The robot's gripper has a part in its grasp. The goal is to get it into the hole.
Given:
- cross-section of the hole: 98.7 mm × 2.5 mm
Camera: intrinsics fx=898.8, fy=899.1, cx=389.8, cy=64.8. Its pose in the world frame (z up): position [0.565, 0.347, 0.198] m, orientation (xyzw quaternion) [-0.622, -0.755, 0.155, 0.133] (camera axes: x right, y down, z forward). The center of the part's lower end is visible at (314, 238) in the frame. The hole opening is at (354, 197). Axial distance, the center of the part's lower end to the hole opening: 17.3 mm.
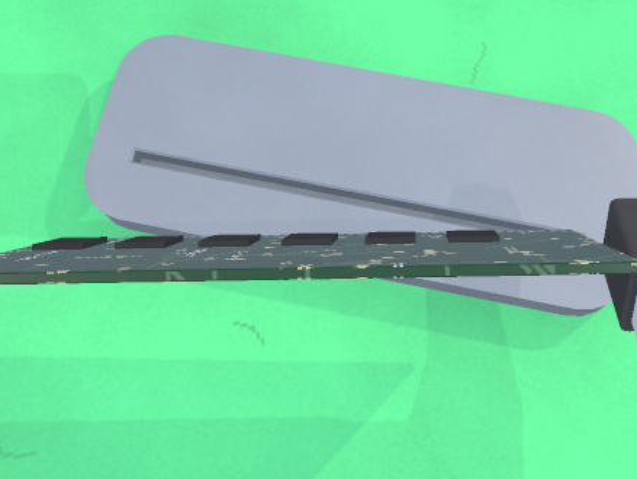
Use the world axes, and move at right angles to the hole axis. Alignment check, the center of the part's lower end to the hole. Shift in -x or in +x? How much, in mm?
-x, 13.9 mm

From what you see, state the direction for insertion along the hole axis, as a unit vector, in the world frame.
[0.00, 0.00, -1.00]

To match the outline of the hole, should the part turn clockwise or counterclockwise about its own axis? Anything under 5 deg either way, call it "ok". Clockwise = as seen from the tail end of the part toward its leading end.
Clockwise

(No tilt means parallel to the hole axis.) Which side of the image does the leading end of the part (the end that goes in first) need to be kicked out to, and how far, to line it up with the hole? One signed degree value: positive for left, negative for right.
2°

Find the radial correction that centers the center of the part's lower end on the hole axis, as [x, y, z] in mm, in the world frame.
[-13.9, 4.4, 0.0]

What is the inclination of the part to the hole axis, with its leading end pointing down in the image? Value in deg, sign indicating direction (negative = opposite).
-18

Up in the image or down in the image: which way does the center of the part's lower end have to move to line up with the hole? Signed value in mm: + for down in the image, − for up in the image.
-12.8

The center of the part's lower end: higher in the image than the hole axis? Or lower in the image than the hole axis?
Lower

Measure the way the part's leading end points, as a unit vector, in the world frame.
[-0.30, -0.03, -0.95]

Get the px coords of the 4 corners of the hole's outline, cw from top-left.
(142, 151), (575, 233), (574, 245), (139, 162)

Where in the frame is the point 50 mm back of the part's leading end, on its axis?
(275, 270)

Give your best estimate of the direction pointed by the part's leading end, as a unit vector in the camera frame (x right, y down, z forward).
[0.02, 0.10, 0.99]

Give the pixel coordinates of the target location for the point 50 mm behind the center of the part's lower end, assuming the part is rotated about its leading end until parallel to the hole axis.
(289, 158)

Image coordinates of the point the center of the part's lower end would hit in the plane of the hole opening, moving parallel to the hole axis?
(320, 256)
